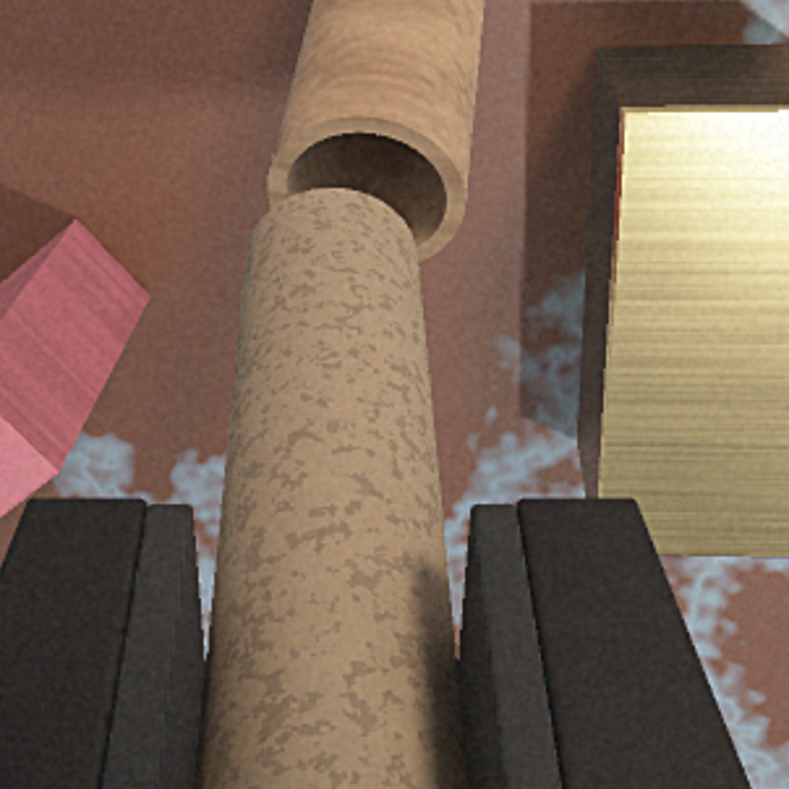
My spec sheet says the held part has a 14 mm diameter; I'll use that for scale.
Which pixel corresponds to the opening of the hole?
[365, 197]
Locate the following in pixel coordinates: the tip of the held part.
[331, 262]
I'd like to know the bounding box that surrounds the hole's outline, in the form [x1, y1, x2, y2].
[285, 132, 446, 257]
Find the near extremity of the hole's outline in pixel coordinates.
[377, 134]
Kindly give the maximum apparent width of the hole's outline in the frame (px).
162 px
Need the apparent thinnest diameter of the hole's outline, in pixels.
123 px
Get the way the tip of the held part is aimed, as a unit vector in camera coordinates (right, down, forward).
[0.00, -0.59, 0.81]
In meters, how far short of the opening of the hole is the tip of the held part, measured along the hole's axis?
0.013 m
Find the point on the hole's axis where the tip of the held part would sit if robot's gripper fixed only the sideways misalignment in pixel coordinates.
[347, 300]
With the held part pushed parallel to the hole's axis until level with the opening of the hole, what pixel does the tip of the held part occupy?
[351, 160]
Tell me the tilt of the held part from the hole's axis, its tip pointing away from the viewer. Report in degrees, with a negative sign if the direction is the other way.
11
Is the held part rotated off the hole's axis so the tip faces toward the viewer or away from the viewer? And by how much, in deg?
Away, 11 degrees
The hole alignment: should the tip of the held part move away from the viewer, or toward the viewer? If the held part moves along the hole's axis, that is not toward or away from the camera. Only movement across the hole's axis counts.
Away
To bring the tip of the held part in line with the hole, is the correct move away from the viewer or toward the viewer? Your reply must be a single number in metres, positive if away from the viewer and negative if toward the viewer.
0.004
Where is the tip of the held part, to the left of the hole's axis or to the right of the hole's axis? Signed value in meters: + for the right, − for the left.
-0.002
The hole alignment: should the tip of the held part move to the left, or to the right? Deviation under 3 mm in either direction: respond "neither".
neither
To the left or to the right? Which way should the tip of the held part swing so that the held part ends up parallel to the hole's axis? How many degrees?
Right, 6 degrees
